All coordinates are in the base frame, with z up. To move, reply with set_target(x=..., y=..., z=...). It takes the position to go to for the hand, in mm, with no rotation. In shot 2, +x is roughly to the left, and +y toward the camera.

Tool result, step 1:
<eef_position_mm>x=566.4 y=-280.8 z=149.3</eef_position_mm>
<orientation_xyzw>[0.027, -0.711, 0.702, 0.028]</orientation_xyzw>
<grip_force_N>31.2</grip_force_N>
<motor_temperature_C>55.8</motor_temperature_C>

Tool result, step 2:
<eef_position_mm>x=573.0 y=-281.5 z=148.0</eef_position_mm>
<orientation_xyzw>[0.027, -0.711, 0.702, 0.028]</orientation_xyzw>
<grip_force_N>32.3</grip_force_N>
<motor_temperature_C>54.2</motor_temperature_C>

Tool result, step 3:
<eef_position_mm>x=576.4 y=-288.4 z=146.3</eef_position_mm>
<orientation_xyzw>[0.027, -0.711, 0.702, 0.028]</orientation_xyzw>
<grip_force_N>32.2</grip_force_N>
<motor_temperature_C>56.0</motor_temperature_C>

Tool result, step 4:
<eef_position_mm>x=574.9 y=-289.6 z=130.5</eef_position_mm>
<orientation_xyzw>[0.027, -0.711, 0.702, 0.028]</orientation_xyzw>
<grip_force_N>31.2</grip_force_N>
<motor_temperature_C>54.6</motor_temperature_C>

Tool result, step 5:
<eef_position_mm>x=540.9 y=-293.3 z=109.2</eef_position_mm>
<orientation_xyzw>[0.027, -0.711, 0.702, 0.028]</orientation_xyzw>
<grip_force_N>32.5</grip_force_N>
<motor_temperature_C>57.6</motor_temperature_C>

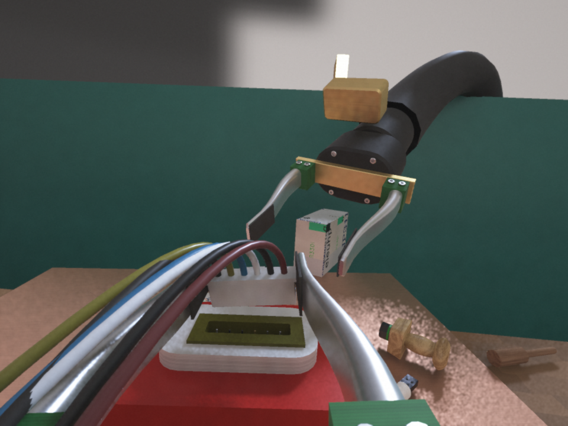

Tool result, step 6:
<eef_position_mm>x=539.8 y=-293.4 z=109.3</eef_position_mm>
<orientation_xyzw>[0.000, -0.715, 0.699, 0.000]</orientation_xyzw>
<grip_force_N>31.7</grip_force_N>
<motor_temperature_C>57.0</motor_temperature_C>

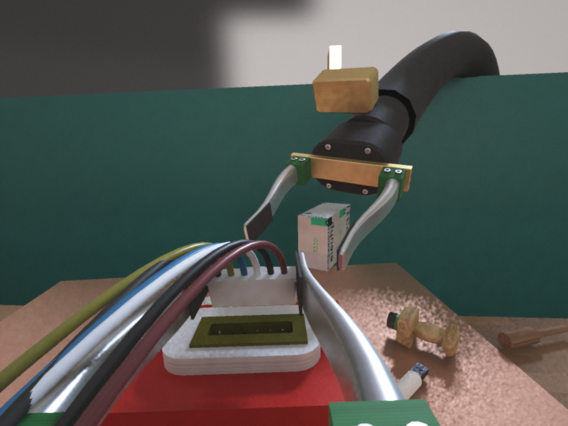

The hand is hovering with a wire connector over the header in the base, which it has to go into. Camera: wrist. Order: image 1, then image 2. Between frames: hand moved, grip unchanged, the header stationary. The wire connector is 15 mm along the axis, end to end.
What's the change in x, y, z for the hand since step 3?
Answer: x=-36.6 y=-5.0 z=-37.0

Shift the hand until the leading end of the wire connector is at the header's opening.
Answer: set_target(x=542.1, y=-291.2, z=95.9)

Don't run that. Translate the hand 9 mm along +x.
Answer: set_target(x=548.8, y=-293.4, z=109.3)
